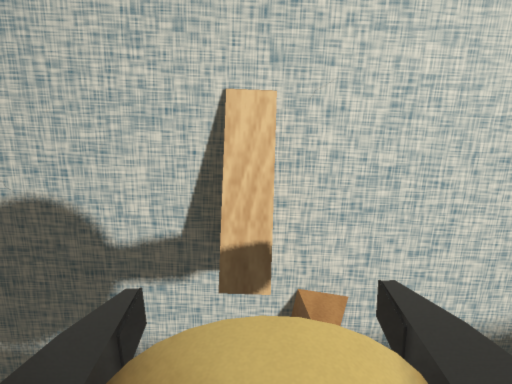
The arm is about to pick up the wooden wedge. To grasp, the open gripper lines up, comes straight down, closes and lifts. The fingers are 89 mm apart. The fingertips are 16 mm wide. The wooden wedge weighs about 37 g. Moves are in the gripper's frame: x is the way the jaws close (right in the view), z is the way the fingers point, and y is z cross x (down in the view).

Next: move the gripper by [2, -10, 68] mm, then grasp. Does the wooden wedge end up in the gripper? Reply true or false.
true

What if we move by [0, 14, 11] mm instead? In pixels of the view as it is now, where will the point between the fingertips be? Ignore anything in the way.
[261, 315]

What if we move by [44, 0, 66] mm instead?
[340, 230]
